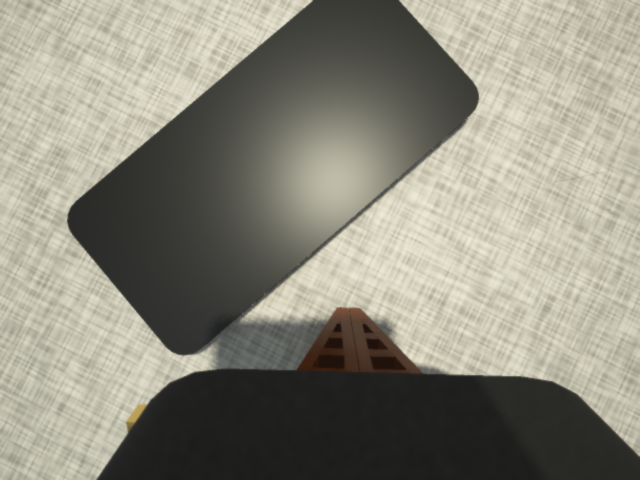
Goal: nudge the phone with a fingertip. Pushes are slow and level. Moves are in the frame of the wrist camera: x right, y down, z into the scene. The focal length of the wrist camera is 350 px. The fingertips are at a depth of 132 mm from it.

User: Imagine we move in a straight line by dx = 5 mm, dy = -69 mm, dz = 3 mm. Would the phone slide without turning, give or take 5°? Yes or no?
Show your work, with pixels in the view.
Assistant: The push goes from (347, 323) to (360, 142).
In the view, it goes mostly up.
The center of mass is at (275, 161).
The push's line passes right of the center of mass.
Pushing up, right of the center of mass, turns it counterclockwise.
Answer: No
